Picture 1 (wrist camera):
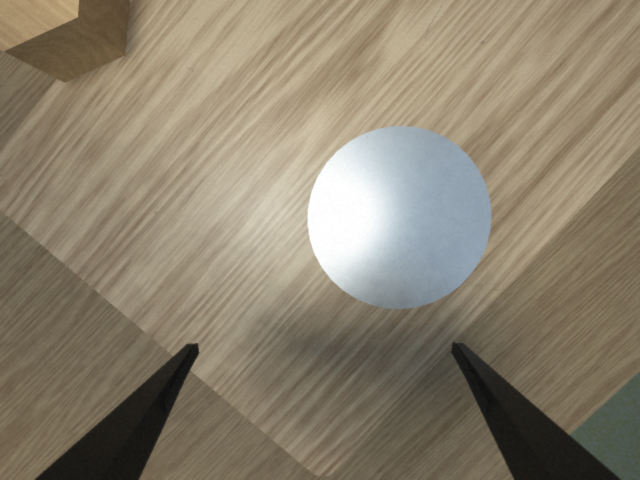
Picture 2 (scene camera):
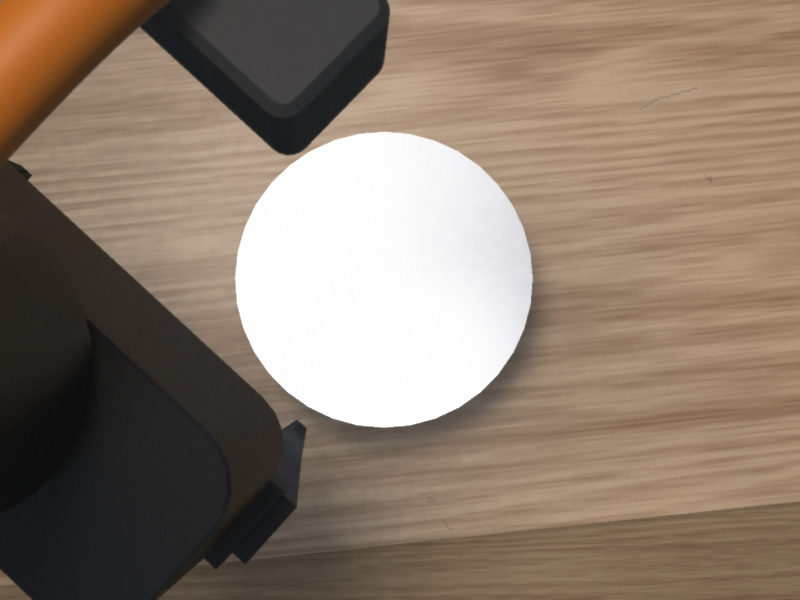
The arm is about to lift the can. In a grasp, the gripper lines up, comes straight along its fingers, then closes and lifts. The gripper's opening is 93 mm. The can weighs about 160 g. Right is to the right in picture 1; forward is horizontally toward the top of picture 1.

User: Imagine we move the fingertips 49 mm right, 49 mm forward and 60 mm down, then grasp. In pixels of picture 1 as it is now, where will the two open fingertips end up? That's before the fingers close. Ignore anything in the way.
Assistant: (328, 216) and (505, 214)

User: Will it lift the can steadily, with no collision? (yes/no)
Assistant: no

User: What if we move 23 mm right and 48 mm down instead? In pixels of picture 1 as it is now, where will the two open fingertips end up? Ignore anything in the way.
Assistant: (278, 312) and (463, 311)

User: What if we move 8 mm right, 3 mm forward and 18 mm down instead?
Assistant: (232, 325) and (454, 324)

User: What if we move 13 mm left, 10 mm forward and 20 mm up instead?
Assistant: (133, 341) and (434, 341)

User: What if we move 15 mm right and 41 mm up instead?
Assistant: (199, 409) and (573, 409)

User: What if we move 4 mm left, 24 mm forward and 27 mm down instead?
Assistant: (209, 270) and (420, 269)

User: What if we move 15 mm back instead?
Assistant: (199, 386) and (450, 386)

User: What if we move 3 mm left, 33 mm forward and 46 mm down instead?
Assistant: (224, 247) and (412, 246)
